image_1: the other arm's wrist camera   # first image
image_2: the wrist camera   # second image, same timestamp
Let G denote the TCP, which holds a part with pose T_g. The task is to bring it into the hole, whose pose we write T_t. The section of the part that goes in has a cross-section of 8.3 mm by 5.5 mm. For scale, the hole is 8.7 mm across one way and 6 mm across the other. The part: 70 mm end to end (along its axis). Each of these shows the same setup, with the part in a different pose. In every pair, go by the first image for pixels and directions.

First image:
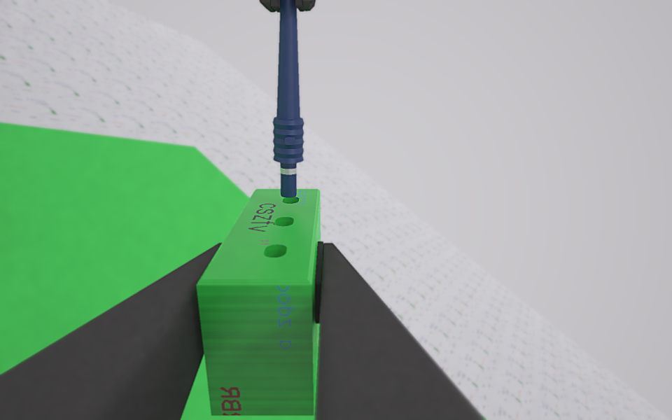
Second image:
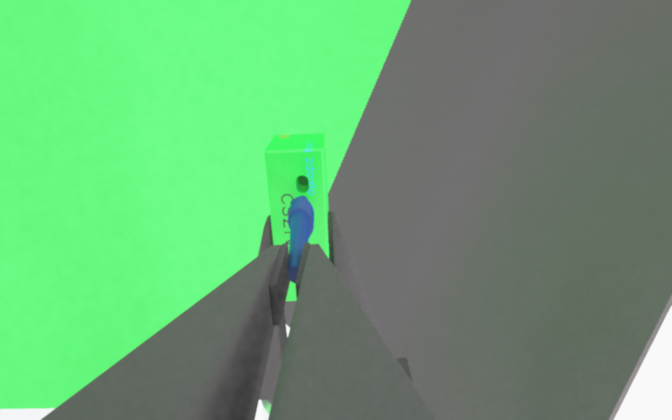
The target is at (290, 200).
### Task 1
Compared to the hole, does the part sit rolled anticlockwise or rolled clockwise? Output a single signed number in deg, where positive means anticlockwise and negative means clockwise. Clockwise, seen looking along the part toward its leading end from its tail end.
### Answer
8.5
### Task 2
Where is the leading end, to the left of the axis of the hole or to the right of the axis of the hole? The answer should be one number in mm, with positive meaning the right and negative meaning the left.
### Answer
-1
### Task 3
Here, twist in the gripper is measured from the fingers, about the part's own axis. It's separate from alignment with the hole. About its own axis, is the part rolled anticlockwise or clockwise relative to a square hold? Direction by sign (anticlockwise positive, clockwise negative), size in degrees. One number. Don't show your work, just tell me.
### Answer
8.5
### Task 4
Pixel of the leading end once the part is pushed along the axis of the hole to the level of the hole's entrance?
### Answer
(288, 206)
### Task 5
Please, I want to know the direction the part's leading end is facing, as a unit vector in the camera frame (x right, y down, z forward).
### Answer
[-0.03, 0.95, 0.30]

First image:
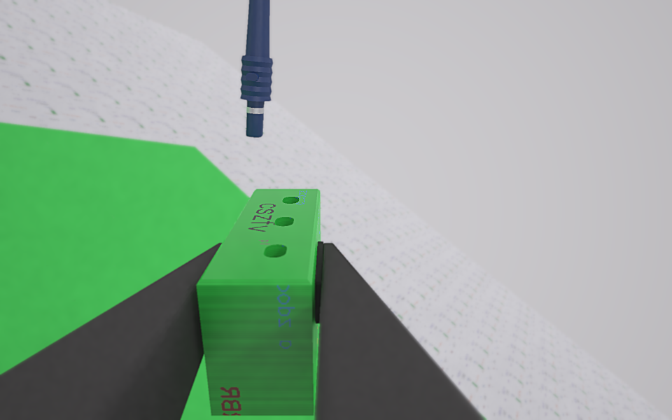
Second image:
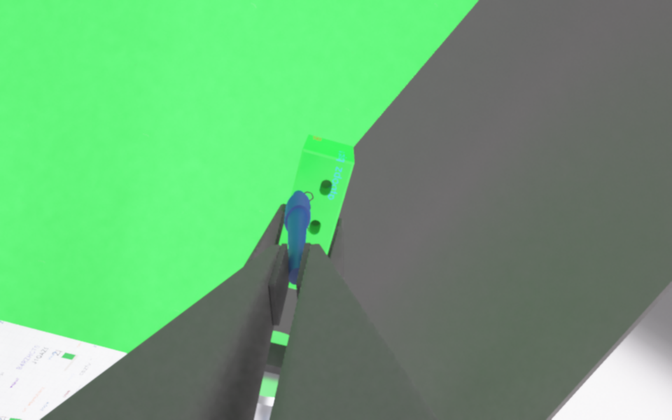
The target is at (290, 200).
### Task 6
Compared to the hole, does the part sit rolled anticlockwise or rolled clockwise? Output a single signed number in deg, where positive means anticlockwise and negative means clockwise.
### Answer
-0.7
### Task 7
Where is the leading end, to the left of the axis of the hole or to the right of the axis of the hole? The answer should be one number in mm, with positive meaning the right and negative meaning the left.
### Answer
-12
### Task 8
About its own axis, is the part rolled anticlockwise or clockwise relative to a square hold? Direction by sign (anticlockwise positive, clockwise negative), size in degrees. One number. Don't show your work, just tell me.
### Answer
-18.2
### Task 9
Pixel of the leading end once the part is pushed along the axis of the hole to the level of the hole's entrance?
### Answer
(258, 200)
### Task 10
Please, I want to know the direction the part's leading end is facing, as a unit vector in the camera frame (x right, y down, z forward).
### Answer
[-0.09, 0.94, 0.31]
